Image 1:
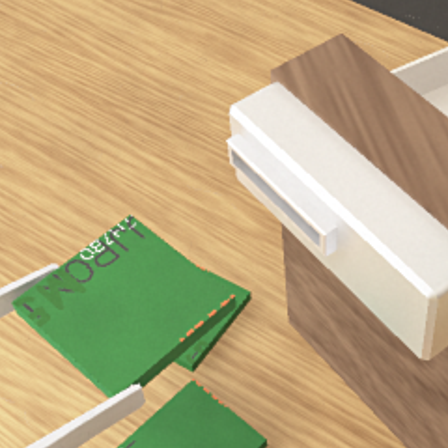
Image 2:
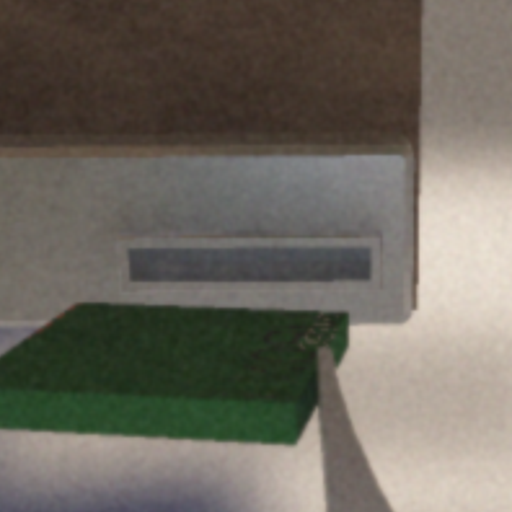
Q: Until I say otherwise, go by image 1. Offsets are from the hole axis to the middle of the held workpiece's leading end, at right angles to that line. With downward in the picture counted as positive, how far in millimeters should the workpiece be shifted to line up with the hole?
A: -2.0 mm

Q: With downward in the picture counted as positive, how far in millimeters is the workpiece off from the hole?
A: +2.0 mm

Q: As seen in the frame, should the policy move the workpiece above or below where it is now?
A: Above

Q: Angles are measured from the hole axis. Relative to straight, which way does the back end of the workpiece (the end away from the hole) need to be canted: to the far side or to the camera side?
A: Far side

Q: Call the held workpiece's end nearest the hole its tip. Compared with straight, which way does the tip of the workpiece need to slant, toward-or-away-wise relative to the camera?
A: Toward the camera

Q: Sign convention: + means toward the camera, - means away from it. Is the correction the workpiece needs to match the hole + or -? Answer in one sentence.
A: The correction is -.

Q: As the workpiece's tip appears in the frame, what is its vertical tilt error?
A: Tip tilted up

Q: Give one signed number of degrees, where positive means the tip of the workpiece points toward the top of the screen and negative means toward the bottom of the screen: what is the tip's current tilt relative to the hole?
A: 7
